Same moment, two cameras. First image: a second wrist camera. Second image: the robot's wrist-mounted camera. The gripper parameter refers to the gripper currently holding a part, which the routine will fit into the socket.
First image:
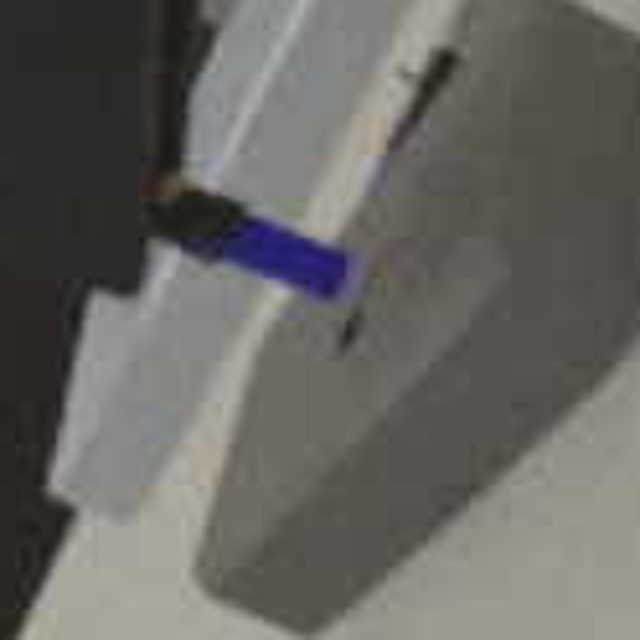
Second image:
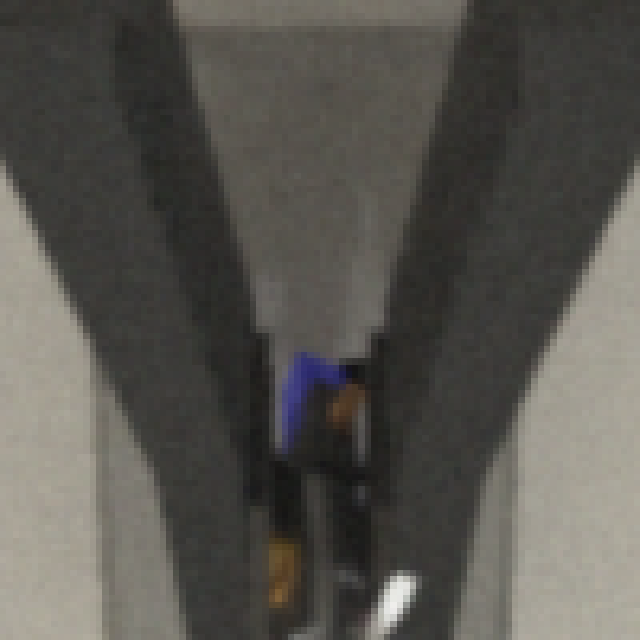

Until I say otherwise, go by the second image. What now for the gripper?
Tilt the part's tail end 5.1° nearer to the camera, pivoting on its tip. Twist it 25.1° anticlockwise, as seen from its tail end. Move the part 5 mm to the right and 2 mm further from the camera. Then push it straight in.
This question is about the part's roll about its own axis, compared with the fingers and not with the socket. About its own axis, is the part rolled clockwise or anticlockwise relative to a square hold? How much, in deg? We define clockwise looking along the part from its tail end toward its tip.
Can't tell exactly from this view: probably between 34.0° clockwise and 2.0° anticlockwise. A closer look or another angle would help.
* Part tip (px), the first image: [342, 279]
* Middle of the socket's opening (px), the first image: [349, 332]
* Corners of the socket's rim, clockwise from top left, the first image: [363, 301], [356, 336], [334, 362], [342, 328]
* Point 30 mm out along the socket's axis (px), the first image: [92, 209]
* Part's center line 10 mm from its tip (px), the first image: [255, 245]
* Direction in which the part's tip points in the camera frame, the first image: [0.93, 0.36, -0.04]
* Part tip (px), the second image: [310, 376]
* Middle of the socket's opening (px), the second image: [362, 381]
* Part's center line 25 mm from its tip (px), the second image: [317, 487]
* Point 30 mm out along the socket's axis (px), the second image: [373, 488]
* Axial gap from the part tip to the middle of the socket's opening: 3 mm
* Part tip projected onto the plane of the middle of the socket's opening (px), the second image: [310, 369]
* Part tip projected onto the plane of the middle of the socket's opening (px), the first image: [362, 289]
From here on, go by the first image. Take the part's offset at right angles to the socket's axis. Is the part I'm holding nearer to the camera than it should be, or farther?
It's farther than it should be.
